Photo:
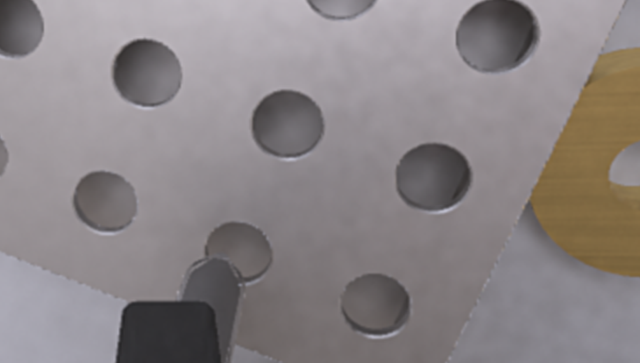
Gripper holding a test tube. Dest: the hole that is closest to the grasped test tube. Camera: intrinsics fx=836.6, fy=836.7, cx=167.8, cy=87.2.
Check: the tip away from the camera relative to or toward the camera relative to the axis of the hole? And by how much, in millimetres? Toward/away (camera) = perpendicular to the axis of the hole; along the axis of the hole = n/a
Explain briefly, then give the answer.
Tip at [221, 258], hole at [238, 253]
Gap along the axis ≈ 7.3 mm
Pushed straight in, it lands at [225, 242]
Its miss has a component of 8.0 px toward the camera
Scale that way ≈ 4.69 px/mm
Offset = 8.0 / 4.69 = 1.7 mm
Answer: toward, 1.7 mm
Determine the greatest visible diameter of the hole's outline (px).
67 px
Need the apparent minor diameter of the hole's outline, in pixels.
60 px
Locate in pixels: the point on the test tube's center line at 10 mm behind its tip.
[213, 286]
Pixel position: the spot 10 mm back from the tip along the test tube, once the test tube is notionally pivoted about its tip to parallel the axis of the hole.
[213, 284]
